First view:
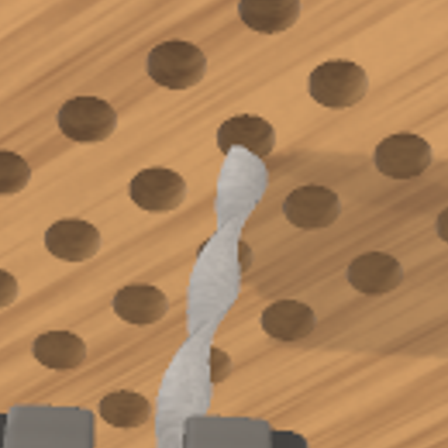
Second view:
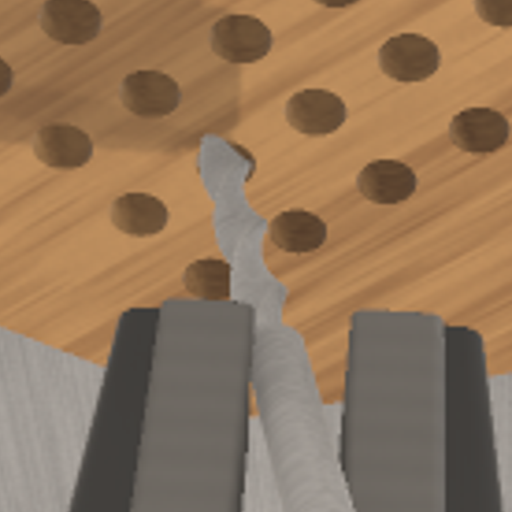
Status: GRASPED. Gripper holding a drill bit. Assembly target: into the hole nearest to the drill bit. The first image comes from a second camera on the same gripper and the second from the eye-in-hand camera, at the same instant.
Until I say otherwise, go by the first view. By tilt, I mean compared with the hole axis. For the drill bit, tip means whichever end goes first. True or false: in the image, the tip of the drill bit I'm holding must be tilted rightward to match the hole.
False
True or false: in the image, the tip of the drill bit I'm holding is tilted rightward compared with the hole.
True
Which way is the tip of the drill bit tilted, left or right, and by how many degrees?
Right, 12 degrees
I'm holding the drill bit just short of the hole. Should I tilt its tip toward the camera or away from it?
Away from the camera.
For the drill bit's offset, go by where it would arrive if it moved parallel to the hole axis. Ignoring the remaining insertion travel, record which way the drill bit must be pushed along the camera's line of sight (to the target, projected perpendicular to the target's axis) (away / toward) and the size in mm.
Toward, 1.8 mm
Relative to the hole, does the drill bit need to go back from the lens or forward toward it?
Forward toward the lens, 1.8 mm.
